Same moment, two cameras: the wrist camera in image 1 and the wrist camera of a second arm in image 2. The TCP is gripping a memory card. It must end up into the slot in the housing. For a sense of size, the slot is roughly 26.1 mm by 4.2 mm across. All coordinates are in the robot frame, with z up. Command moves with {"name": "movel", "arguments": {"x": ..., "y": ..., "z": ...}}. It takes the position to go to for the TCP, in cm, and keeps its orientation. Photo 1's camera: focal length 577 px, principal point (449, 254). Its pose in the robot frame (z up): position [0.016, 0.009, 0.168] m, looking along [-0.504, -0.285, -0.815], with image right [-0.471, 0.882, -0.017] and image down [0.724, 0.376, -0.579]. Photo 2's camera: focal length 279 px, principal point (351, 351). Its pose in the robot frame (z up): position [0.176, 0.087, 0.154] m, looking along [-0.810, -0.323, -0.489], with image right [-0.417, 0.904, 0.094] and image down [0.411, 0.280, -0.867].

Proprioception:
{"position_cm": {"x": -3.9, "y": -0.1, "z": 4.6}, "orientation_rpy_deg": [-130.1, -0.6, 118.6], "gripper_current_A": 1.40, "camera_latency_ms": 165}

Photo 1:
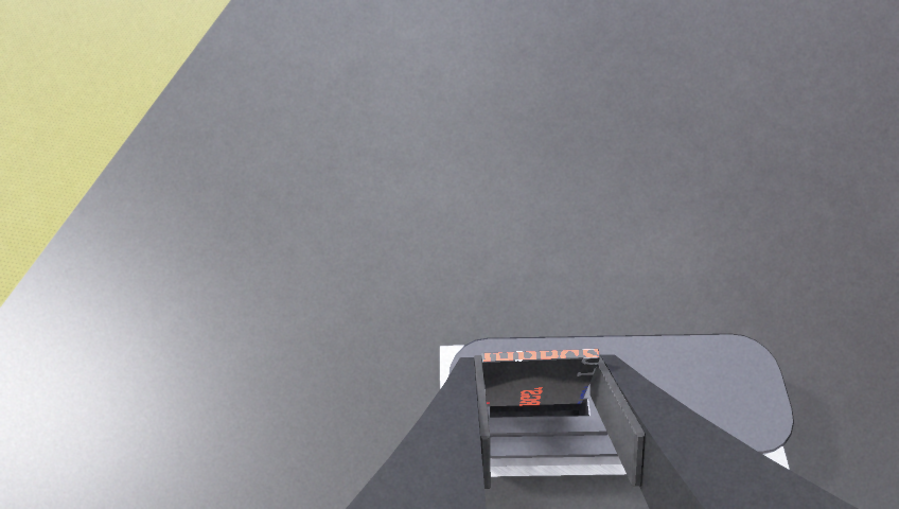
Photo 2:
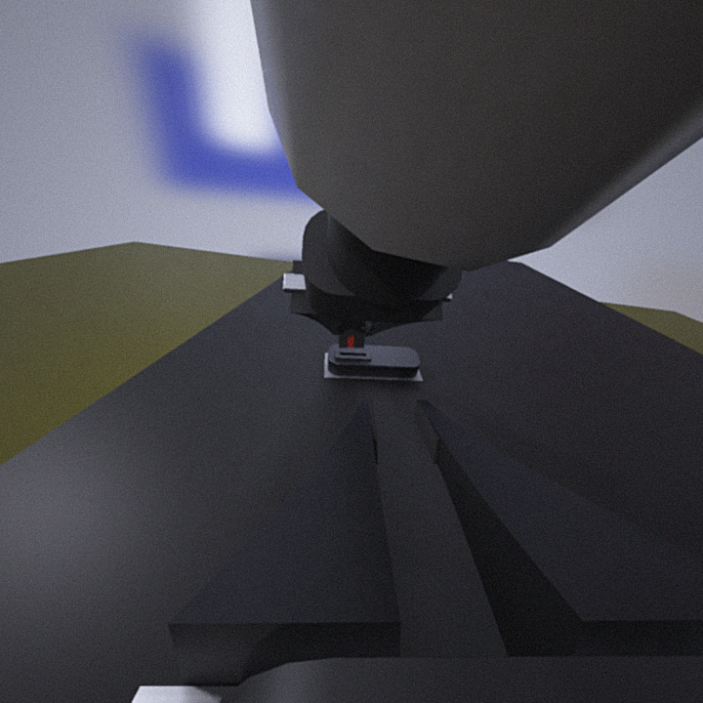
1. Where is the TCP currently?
{"x": -3.9, "y": -0.1, "z": 4.6}

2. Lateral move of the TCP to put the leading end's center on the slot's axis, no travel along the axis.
{"name": "movel", "arguments": {"x": -4.0, "y": 0.1, "z": 4.6}}

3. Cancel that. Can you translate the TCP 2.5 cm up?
{"name": "movel", "arguments": {"x": -3.9, "y": -0.1, "z": 7.1}}
